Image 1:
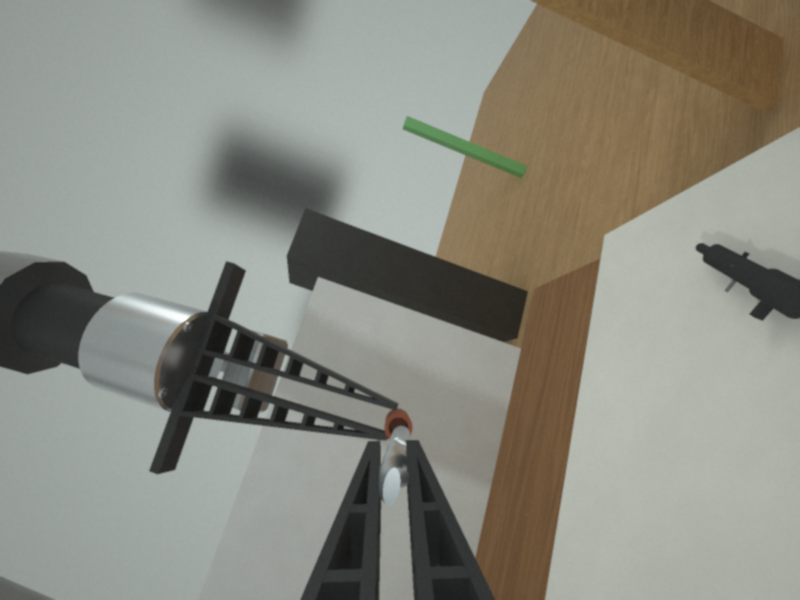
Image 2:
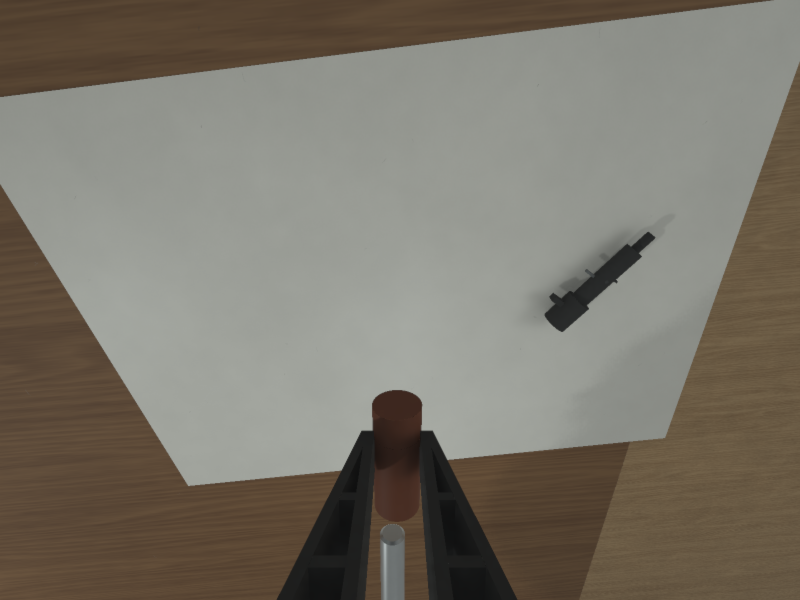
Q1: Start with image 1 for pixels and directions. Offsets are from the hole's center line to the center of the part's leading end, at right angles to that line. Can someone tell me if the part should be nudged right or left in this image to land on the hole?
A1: It should be nudged left.
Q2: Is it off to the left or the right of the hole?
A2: right
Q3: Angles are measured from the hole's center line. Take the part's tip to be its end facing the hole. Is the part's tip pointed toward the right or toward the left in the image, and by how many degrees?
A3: Toward the right, 2°
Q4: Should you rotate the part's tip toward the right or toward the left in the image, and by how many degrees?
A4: Toward the left, 2°
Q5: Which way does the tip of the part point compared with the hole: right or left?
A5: Right
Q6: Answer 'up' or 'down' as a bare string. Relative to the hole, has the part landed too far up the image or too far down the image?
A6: down
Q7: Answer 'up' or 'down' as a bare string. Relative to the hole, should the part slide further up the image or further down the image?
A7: up
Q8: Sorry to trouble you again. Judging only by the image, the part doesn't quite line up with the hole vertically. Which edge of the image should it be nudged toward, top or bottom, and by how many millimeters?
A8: Top, 2 mm
